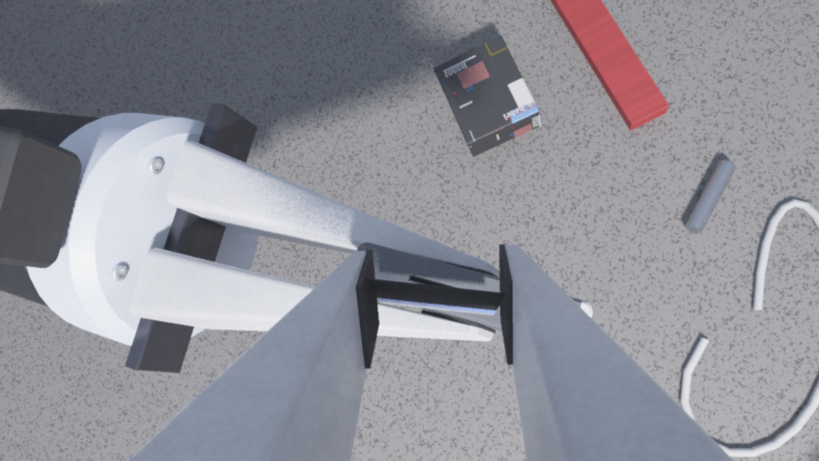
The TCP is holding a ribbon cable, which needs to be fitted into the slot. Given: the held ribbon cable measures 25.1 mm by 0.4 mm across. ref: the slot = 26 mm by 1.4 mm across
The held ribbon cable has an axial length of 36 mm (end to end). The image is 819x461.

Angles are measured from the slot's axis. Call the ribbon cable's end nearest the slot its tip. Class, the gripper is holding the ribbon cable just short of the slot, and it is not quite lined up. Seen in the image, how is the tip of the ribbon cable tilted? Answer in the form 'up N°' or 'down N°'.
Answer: down 3°
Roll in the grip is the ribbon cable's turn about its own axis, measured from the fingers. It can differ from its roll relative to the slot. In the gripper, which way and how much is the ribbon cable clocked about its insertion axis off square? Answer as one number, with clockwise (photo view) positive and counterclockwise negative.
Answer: 8°
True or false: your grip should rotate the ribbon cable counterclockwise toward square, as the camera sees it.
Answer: True
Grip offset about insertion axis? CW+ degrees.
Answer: +8°
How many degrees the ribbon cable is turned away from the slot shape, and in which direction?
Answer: 9° counterclockwise
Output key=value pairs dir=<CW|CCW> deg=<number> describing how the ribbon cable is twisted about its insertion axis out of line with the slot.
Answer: dir=CCW deg=9
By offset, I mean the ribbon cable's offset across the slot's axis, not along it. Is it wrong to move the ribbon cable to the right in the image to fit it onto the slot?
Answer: No
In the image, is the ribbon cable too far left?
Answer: Yes
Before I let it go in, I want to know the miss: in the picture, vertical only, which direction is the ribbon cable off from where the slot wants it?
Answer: Down
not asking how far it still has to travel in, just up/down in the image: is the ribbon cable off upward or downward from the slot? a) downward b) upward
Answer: a
